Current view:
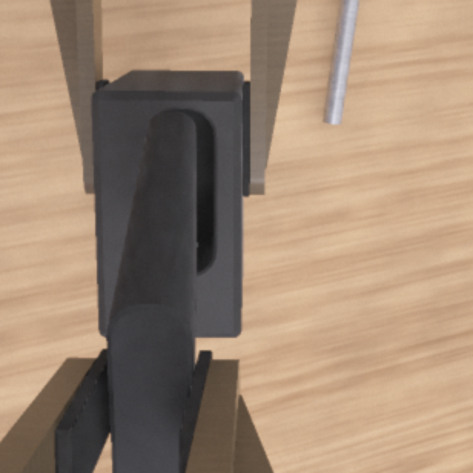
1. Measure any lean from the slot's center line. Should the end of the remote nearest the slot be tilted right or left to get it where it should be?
right

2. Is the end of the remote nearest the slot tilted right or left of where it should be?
left

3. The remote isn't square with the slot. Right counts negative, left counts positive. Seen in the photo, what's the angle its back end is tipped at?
-3°

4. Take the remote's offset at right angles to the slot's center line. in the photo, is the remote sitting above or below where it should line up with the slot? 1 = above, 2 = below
1

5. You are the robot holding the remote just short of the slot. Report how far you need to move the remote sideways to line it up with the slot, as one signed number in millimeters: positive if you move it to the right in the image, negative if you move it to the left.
+1.4 mm

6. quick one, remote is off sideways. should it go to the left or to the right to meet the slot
to the right

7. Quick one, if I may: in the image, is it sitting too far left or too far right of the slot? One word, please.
left

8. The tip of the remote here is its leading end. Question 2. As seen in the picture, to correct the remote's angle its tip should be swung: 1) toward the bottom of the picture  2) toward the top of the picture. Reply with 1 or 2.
1
